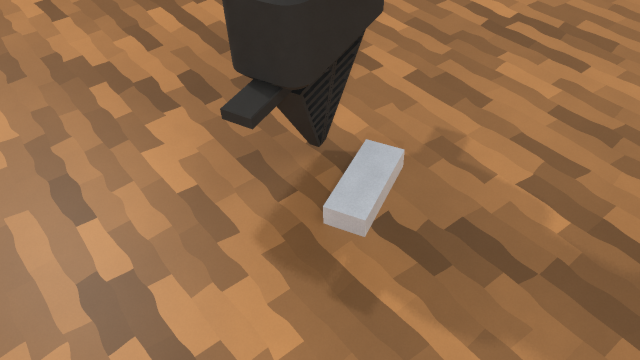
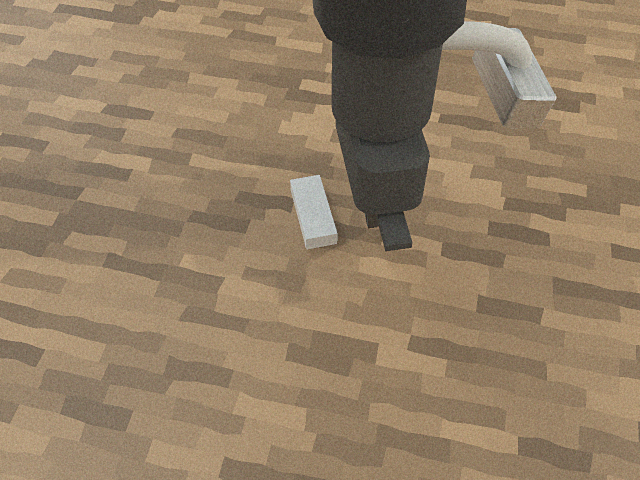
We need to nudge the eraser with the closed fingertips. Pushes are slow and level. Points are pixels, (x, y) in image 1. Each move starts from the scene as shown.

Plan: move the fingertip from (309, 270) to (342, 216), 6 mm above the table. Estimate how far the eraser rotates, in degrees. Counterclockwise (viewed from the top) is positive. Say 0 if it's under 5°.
0

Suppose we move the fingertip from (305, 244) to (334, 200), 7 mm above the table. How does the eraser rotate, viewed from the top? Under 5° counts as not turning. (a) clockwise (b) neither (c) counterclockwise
a

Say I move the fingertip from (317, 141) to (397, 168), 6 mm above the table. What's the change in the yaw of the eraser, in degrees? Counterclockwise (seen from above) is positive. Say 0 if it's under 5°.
-41

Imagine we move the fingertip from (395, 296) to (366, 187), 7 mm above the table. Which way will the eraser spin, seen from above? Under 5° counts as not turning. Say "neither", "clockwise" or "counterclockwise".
clockwise

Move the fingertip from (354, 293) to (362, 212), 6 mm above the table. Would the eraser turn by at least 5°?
No.

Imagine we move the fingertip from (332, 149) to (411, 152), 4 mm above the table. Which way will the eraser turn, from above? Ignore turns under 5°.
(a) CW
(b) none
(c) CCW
a

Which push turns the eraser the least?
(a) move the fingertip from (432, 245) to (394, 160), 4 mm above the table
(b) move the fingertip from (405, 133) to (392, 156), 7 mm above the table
(b)

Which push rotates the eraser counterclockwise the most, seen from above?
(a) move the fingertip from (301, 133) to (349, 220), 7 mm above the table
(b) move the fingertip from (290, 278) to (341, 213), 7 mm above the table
(a)
